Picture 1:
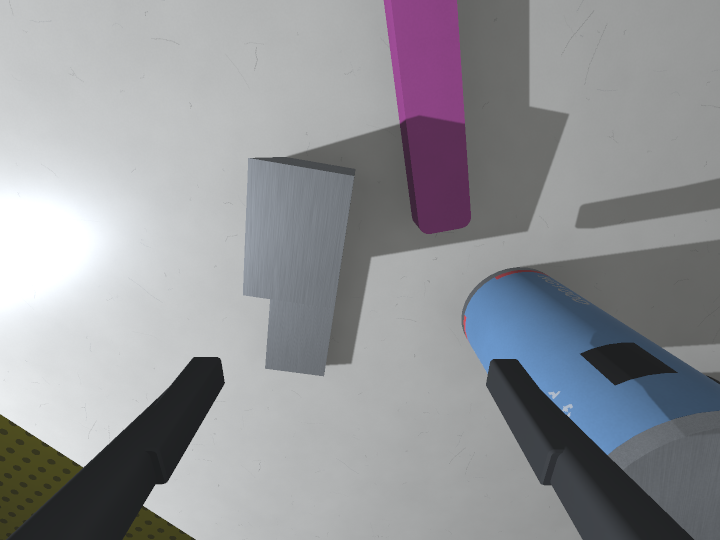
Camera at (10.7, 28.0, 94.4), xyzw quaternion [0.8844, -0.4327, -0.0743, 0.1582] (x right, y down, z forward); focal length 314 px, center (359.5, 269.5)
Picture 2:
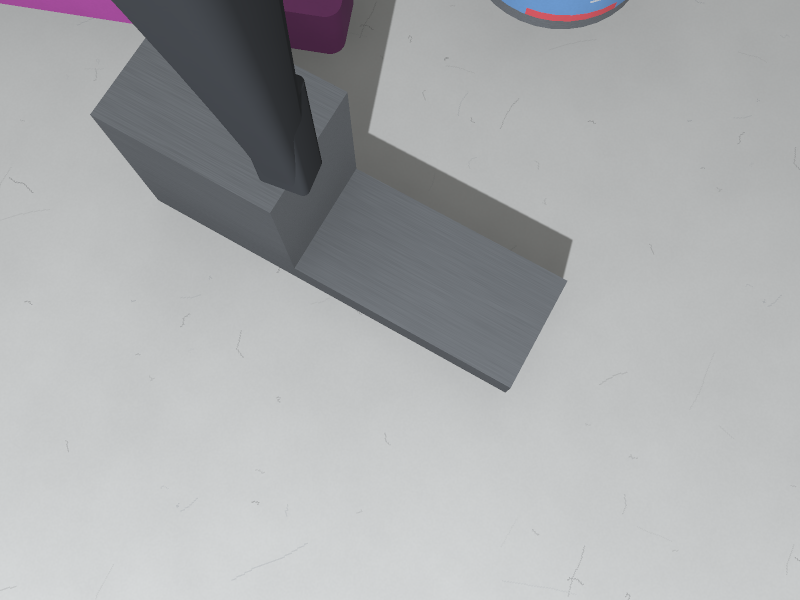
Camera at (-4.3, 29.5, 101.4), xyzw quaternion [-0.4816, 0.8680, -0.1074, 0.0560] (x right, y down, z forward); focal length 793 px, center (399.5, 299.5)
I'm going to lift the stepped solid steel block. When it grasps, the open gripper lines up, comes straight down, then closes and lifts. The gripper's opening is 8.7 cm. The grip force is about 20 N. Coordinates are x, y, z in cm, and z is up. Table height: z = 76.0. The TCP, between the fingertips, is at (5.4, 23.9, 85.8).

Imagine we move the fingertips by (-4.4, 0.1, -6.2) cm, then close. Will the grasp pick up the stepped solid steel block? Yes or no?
No

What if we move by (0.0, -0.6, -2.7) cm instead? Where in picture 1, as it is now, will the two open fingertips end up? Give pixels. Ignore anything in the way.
(261, 335) and (471, 337)

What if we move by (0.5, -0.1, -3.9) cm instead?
(265, 307) and (462, 309)

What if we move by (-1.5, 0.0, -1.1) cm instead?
(215, 377) and (448, 378)

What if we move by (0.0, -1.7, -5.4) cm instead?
(296, 317) and (469, 319)
